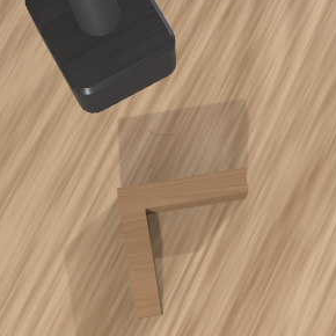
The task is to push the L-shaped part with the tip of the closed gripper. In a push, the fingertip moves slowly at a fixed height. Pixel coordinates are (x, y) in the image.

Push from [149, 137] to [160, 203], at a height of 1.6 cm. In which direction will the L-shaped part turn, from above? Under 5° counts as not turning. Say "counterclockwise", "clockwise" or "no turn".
no turn
